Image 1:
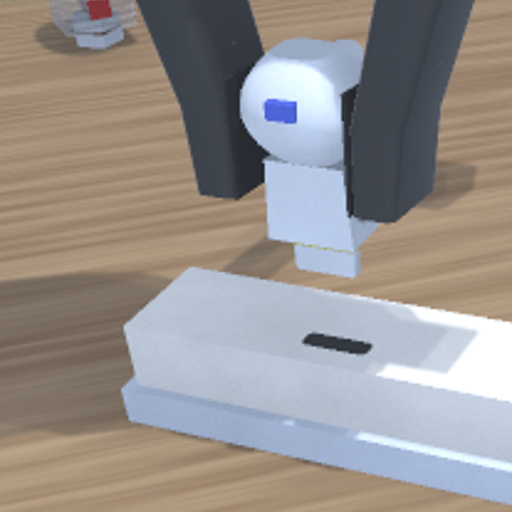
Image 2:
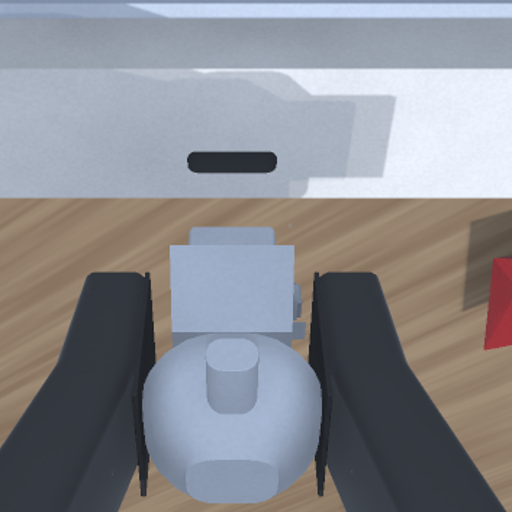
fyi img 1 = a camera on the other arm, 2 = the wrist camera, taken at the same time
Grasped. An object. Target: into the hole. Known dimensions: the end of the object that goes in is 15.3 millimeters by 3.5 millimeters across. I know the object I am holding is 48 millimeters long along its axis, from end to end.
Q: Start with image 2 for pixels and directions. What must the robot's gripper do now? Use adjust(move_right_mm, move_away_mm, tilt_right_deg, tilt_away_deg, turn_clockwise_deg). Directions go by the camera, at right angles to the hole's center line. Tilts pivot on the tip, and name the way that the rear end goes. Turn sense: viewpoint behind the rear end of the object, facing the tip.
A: adjust(0.0, 0.0, 0, 0, 0)
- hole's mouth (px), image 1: [337, 343]
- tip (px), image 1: [328, 270]
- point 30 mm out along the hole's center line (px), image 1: [323, 225]
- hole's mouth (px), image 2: [232, 162]
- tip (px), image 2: [232, 233]
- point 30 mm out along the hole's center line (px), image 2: [232, 278]
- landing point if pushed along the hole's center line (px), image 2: [232, 162]
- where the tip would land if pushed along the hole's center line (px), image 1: [337, 343]
